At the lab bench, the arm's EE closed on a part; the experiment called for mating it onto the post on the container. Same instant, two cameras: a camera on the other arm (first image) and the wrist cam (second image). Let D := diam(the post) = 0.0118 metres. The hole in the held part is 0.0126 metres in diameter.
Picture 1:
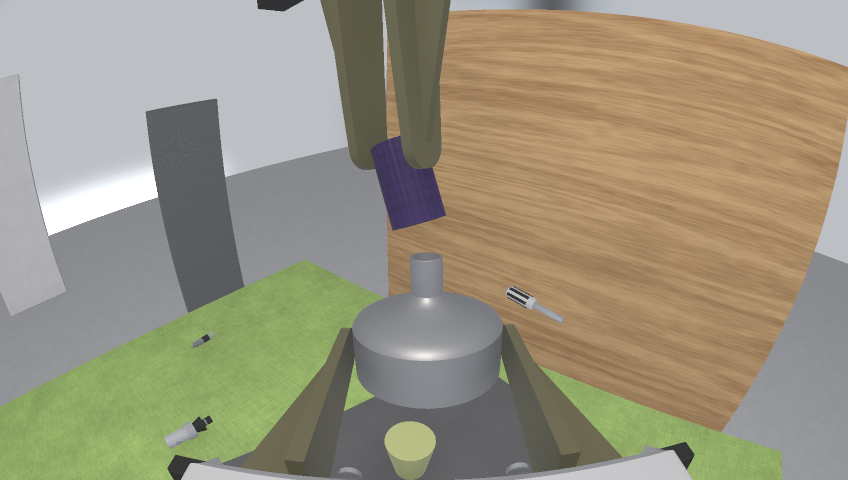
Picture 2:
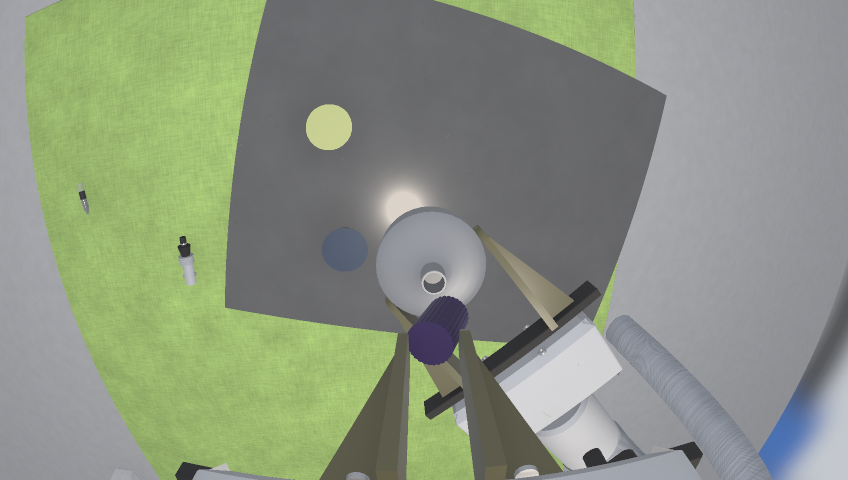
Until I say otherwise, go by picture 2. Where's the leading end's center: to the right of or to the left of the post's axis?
right

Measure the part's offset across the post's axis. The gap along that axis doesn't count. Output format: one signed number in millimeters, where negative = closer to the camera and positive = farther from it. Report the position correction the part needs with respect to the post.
-10.6

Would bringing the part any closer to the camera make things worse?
No

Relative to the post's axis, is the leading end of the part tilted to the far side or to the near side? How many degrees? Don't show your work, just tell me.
far side, 4 degrees

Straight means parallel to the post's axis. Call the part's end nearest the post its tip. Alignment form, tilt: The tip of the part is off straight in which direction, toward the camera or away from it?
The tip is off straight by 4° away from the camera.

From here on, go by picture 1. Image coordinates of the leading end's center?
(419, 223)

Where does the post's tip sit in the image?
(426, 256)

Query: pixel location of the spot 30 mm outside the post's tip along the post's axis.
(424, 172)

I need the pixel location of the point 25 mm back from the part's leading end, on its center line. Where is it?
(398, 150)

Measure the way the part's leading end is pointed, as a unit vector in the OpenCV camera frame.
[0.27, 0.96, 0.02]

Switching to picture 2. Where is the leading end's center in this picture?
(448, 315)

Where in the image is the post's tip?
(434, 283)

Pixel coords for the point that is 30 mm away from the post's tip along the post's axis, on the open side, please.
(438, 308)

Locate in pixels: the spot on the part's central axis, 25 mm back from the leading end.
(431, 341)

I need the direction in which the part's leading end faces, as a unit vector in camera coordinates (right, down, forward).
[0.30, -0.21, 0.93]

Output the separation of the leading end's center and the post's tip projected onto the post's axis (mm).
14.3 mm

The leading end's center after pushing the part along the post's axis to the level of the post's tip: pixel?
(445, 303)

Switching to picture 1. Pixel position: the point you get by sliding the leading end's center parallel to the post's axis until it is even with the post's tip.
(420, 265)
